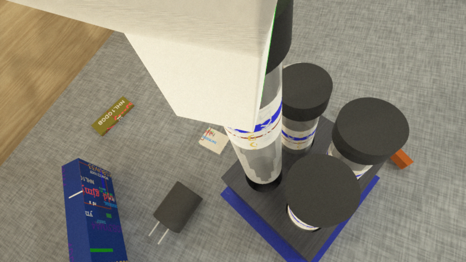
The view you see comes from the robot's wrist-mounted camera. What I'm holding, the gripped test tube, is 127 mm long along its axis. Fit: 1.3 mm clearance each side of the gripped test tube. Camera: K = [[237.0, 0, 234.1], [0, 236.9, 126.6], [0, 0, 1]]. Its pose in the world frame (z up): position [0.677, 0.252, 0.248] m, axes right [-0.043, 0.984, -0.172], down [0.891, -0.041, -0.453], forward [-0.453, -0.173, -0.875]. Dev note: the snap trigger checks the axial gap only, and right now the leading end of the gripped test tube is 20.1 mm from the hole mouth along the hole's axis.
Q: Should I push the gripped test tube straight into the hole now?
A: Yes. It's lined up and straight, so push it straight in.
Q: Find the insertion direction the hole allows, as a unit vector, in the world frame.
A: [0.00, 0.00, -1.00]
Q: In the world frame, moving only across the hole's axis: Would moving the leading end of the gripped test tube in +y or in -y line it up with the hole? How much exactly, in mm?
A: -y, 0.6 mm
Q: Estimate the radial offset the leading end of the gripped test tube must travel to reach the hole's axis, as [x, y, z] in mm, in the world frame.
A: [0.1, -0.6, 0.0]
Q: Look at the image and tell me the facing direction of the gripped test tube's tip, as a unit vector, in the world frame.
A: [0.00, 0.00, -1.00]
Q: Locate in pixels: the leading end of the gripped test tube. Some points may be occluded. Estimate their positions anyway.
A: x=262, y=165
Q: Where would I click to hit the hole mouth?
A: x=263, y=173
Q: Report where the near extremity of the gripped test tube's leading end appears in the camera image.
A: x=266, y=181
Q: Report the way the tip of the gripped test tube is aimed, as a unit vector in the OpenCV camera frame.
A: [0.17, 0.45, 0.87]
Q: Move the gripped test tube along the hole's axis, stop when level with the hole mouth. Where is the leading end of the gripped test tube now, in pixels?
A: x=264, y=173
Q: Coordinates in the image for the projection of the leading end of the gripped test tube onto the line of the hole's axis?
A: x=261, y=165
